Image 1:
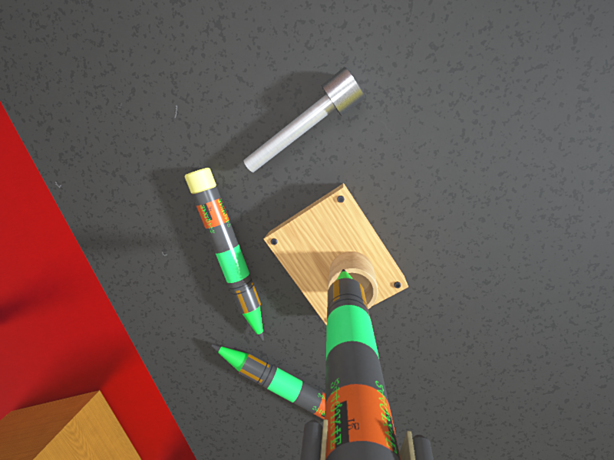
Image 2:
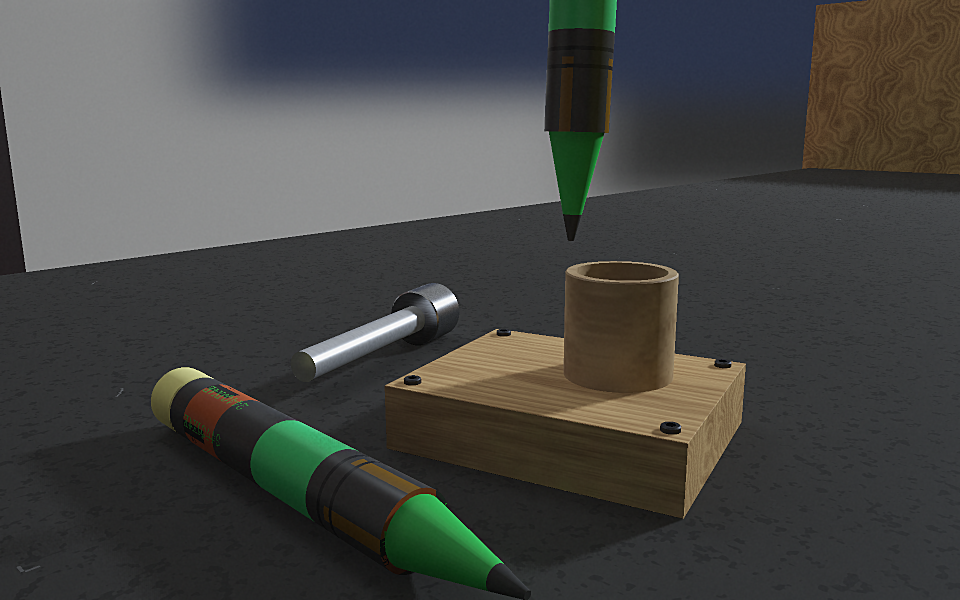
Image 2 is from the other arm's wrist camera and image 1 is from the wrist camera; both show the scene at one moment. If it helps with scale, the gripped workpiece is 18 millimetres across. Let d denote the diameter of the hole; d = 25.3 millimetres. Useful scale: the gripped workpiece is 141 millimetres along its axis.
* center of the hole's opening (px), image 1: (352, 291)
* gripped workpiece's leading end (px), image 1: (343, 270)
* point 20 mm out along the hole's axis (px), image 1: (353, 308)
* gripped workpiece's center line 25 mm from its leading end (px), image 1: (345, 289)
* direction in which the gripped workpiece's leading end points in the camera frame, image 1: [0.07, -0.27, 0.96]
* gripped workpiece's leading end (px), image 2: (570, 240)
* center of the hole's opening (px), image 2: (621, 271)
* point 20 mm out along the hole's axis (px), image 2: (624, 198)
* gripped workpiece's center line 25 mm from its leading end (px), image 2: (575, 152)
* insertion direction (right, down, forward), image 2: [0.01, 0.97, 0.23]
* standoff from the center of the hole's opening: 6.6 mm
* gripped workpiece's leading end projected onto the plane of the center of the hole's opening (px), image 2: (570, 263)
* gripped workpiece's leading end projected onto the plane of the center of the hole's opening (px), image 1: (343, 266)

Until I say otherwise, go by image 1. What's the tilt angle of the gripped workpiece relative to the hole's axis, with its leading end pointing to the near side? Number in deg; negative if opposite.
-1

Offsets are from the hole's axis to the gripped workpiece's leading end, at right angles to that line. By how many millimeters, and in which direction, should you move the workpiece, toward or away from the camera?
16.8 mm away from the camera

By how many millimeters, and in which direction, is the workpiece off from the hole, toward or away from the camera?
16.8 mm toward the camera

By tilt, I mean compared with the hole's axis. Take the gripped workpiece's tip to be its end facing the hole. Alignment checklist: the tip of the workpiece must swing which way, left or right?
right

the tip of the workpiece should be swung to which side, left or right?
right
